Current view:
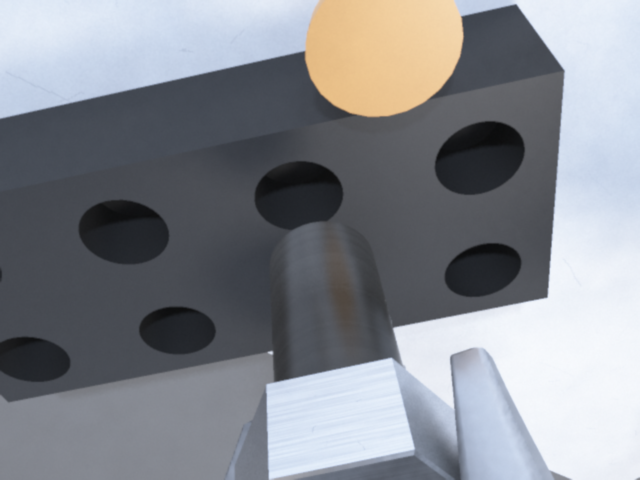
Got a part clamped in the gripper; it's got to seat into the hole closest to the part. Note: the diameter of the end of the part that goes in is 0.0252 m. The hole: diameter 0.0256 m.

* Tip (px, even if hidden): (321, 263)
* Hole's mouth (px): (299, 197)
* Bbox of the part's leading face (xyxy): [274, 223, 368, 299]
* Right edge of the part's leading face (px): (368, 257)
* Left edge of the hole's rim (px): (254, 202)
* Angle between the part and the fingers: 15 deg
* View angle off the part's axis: 36 deg
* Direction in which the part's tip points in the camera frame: [-0.09, -0.55, 0.83]
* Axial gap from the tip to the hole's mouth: 34.9 mm
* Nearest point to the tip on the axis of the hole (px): (308, 286)
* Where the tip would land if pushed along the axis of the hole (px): (309, 174)

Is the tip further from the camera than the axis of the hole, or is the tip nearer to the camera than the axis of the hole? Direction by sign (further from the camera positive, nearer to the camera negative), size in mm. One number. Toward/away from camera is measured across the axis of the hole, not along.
-7.6

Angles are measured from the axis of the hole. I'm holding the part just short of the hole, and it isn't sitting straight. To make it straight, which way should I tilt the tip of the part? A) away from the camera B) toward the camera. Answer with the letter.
B

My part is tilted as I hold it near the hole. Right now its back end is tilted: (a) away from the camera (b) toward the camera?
b
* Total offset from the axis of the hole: 8.5 mm
